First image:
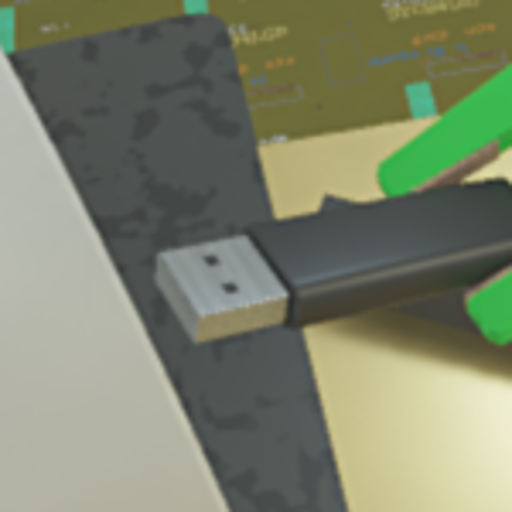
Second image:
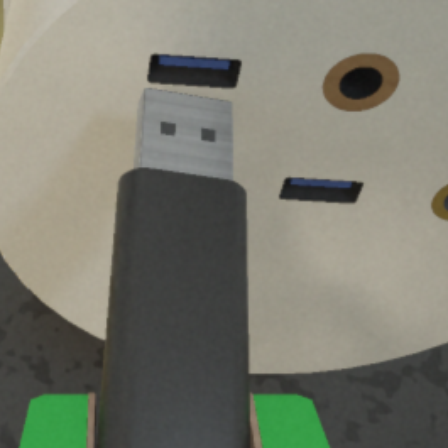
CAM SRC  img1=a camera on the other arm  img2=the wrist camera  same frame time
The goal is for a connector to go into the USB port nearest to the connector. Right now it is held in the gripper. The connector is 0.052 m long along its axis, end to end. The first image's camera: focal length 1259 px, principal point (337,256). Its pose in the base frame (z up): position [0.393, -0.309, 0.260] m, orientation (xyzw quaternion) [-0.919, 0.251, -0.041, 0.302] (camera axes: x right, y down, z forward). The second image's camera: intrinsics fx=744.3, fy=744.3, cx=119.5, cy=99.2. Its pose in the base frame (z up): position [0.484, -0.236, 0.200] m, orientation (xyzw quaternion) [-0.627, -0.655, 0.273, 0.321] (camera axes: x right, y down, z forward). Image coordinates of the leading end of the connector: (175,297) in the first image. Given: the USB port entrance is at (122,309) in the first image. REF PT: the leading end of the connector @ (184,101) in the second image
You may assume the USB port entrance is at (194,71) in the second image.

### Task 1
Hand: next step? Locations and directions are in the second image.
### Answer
Tilt the connector's rear end 6 deg right and 19 deg toward the camera, pivoting on its tip. Twist it 7 deg counterclockwise, as seen from its rear end. Shift the connector 1.6 mm right. Then slide it straight in.

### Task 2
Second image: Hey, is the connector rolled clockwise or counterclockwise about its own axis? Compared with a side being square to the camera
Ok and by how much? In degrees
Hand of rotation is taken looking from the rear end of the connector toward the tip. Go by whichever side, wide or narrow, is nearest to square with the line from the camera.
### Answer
14 deg clockwise

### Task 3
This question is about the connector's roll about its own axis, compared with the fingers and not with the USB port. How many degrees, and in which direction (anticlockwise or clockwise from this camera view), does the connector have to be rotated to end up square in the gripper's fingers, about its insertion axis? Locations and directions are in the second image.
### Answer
11°, anticlockwise
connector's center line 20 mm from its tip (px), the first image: (321,265)
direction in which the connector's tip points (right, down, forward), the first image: [-0.86, 0.19, -0.47]
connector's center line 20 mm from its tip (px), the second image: (180,245)
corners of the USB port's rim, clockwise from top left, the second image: (150,53), (243,59), (236,89), (146,83)
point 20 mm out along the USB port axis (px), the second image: (204,175)
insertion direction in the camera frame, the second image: [0.01, -0.65, 0.76]
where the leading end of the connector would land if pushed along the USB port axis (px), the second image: (182,73)
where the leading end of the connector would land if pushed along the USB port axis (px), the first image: (128,320)

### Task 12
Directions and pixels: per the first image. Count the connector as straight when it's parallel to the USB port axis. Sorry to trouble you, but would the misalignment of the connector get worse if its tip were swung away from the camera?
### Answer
No
